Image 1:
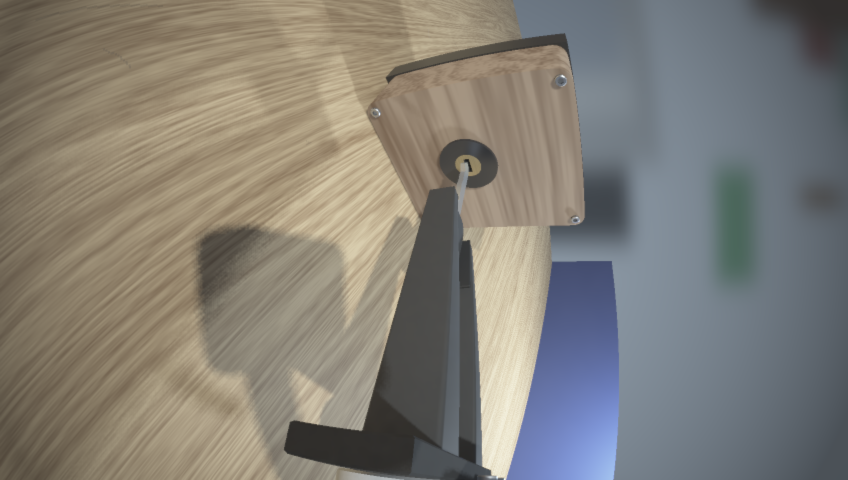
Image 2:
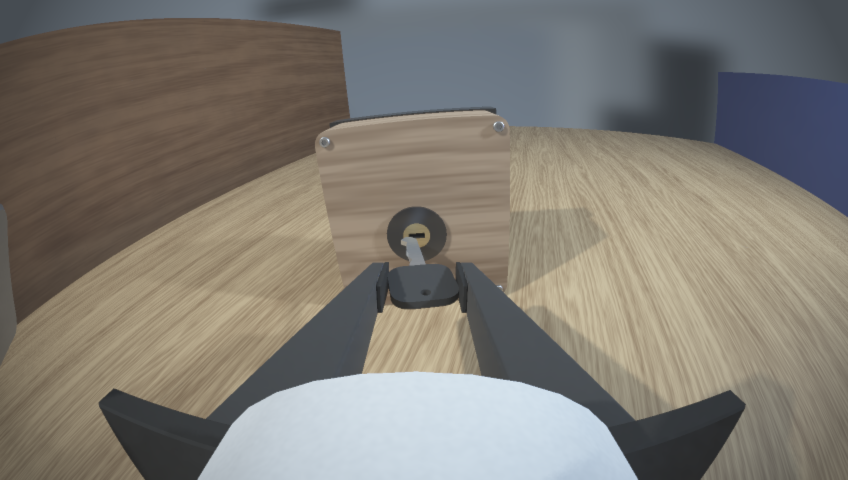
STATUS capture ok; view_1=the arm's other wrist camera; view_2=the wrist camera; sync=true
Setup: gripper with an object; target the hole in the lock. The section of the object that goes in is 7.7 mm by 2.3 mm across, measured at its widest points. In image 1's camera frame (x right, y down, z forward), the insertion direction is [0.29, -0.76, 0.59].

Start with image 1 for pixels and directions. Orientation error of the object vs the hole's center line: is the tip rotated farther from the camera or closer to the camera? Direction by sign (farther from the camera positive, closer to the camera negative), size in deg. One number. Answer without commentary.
-9
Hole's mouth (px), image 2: [416, 235]
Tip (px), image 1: [465, 164]
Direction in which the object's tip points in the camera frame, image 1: [0.22, -0.86, 0.46]
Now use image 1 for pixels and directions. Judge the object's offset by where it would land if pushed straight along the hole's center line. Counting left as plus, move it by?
-2 mm
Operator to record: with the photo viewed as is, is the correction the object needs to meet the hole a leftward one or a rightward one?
Rightward
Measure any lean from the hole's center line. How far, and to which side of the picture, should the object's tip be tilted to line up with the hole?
5° to the right
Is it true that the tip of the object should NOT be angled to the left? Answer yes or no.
yes
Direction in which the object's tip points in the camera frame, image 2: [-0.17, -0.42, 0.89]
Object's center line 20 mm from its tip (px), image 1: [458, 195]
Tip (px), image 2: [407, 239]
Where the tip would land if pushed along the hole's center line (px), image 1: [467, 158]
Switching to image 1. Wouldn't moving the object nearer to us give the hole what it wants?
No
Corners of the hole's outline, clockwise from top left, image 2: [408, 233], [424, 232], [425, 237], [408, 239]
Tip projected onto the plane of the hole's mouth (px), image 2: [408, 235]
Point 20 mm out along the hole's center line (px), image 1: [460, 190]
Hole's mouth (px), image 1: [468, 165]
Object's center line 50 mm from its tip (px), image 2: [425, 295]
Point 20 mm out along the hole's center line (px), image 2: [415, 254]
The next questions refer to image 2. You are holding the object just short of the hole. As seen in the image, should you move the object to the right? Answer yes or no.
Yes
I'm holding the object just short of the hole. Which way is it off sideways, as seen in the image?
Left.
